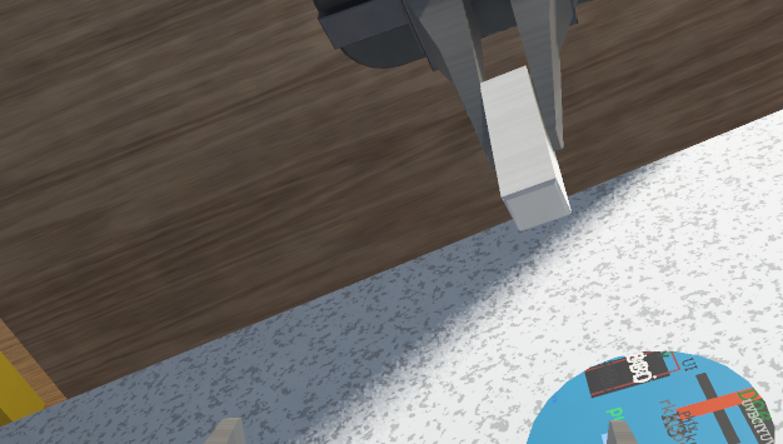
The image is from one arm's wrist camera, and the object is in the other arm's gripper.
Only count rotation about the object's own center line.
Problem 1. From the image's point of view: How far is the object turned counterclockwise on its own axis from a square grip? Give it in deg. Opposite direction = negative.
3.9
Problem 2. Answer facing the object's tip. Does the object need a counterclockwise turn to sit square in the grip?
No
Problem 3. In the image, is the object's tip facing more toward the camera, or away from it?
Toward
